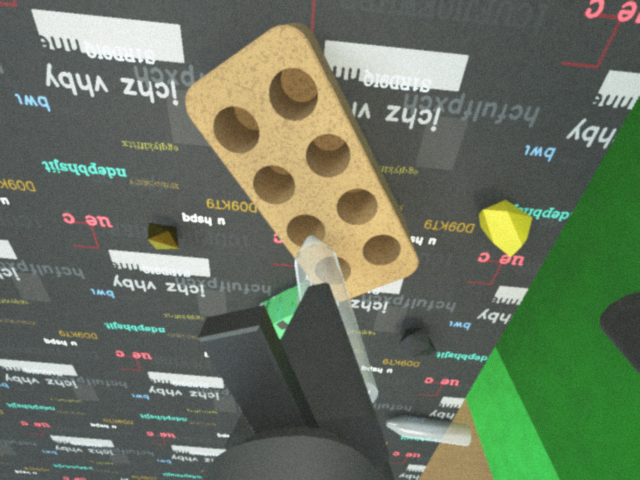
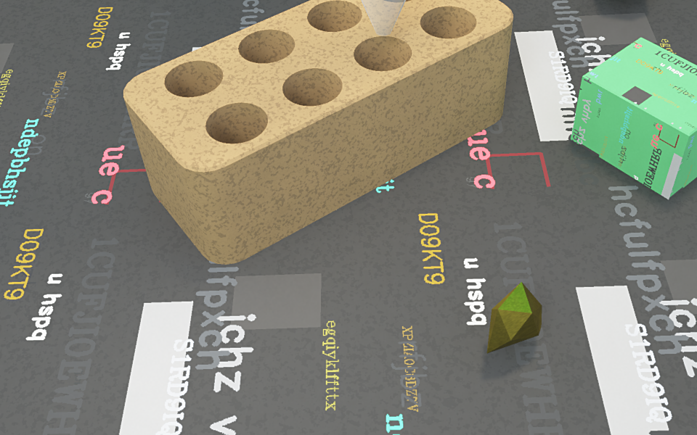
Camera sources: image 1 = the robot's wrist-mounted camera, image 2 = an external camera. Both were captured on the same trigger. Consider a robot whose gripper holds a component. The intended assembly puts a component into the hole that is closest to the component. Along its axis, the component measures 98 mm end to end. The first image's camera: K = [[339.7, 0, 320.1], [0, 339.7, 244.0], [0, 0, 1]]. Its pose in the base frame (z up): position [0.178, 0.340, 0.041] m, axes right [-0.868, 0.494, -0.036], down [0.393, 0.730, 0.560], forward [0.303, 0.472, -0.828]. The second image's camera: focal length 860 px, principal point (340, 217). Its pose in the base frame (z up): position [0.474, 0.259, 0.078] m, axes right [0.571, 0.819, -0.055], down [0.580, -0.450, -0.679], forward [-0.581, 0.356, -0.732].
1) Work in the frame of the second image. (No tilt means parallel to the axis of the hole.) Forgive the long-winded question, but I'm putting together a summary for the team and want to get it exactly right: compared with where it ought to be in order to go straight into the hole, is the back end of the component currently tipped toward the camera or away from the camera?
Away
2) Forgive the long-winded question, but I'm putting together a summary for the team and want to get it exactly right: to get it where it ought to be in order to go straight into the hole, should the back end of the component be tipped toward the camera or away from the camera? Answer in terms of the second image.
Toward
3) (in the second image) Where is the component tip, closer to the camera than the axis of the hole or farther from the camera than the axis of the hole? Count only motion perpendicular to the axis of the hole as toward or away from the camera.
Farther
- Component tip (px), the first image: (311, 239)
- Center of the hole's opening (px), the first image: (305, 231)
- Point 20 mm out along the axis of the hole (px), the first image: (303, 250)
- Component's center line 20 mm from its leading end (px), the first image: (315, 261)
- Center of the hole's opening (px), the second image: (382, 53)
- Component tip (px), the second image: (383, 32)
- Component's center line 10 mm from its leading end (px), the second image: (383, 9)
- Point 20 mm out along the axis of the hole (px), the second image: (381, 10)
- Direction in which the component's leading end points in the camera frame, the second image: [0.03, 0.81, 0.59]
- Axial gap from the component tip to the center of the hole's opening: 7 mm
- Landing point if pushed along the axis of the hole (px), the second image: (383, 47)
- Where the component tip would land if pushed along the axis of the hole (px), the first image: (311, 232)
